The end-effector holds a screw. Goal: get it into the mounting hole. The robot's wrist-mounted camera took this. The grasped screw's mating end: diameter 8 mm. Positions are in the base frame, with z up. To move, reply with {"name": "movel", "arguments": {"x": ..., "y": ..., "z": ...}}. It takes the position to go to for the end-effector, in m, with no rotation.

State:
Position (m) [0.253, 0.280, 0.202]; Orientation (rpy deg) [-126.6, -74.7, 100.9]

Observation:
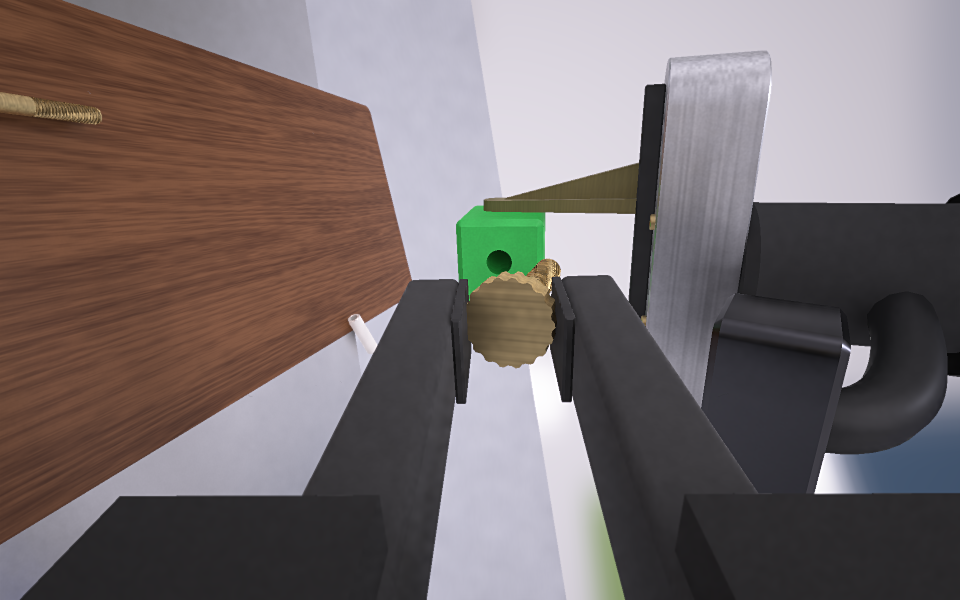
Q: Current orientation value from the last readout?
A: [-126.6, -74.7, 100.9]
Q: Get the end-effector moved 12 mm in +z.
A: {"name": "movel", "arguments": {"x": 0.253, "y": 0.280, "z": 0.214}}
